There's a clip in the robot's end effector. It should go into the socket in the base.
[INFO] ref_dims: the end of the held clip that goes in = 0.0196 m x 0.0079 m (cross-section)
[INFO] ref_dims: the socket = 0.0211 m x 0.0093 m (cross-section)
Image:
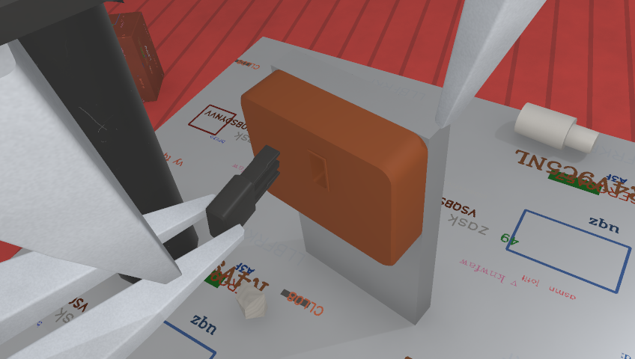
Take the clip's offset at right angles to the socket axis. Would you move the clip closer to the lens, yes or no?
No
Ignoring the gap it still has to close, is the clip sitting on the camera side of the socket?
Yes
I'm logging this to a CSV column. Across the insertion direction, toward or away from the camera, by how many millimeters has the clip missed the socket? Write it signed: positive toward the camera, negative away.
7.3
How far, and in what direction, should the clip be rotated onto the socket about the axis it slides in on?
12 degrees counterclockwise
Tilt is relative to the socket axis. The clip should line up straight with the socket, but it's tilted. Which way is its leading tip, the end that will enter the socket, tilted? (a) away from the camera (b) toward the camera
a
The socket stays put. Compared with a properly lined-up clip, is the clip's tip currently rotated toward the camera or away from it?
The tip is rotated 5° away from the camera.
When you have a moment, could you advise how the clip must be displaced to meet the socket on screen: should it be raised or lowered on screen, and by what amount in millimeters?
Lowered, 18.6 mm
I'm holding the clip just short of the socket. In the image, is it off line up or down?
up
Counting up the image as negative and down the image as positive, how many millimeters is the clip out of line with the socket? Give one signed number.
-18.6 mm
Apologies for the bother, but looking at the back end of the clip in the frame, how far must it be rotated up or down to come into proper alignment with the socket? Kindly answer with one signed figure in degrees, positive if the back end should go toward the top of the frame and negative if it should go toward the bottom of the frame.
+9°
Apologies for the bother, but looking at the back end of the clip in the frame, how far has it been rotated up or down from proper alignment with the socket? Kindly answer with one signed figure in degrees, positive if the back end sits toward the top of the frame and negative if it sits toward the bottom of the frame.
-9°
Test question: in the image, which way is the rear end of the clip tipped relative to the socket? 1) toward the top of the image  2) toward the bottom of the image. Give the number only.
2
